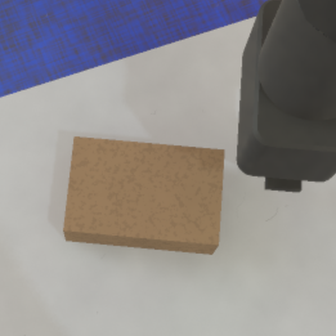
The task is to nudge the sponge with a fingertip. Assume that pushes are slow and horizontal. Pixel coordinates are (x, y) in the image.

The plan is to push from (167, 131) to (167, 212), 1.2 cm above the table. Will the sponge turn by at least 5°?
Yes
